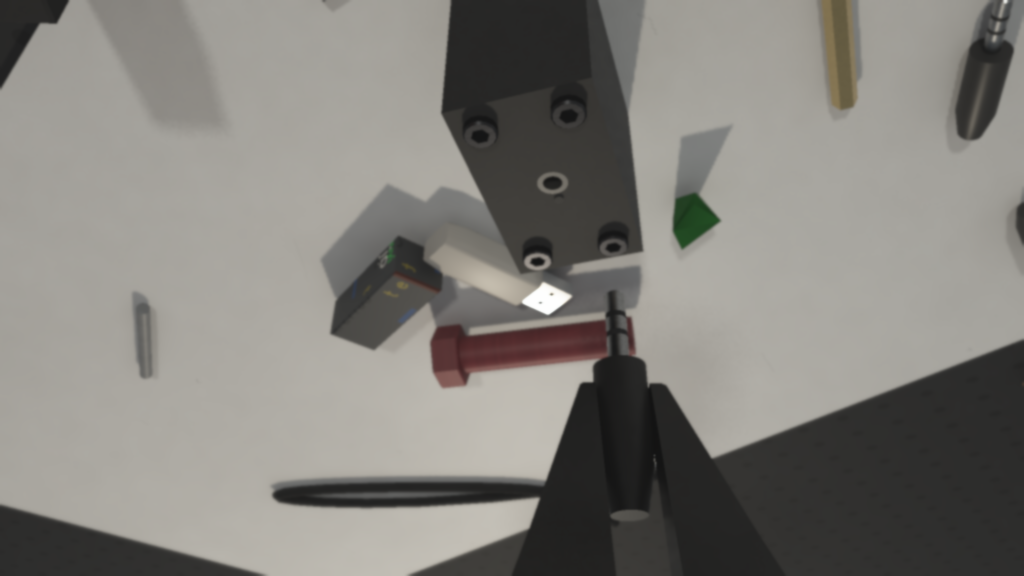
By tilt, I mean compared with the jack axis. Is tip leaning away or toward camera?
toward
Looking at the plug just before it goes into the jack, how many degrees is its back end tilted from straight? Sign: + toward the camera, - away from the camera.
-5°
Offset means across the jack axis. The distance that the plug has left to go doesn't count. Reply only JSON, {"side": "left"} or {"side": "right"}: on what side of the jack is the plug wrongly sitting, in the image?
{"side": "right"}
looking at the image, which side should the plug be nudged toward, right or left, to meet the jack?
left
